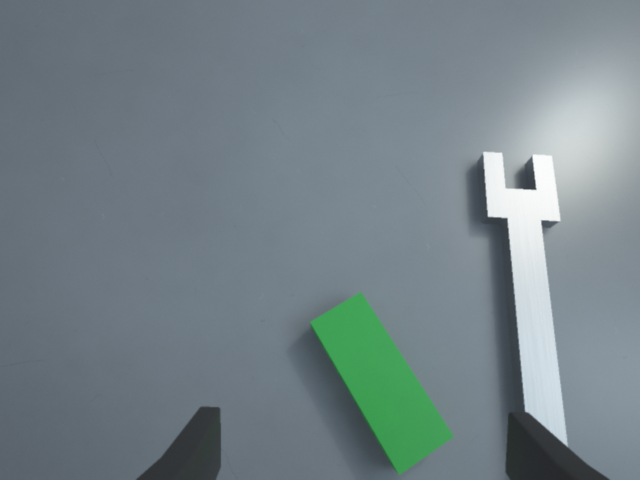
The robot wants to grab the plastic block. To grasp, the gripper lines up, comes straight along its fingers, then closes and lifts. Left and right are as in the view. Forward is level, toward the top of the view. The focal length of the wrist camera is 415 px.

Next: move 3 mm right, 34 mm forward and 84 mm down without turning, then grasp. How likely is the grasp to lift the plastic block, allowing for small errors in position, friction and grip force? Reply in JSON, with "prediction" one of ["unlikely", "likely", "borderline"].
{"prediction": "unlikely"}

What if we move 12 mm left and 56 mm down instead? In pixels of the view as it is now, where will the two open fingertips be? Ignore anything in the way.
(221, 423) and (418, 427)

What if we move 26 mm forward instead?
(227, 343) and (493, 347)

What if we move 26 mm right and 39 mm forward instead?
(315, 302) and (572, 305)

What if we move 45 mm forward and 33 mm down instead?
(249, 303) and (453, 306)

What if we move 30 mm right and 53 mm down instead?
(326, 424) and (527, 427)

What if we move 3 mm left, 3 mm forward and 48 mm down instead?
(240, 416) and (445, 420)
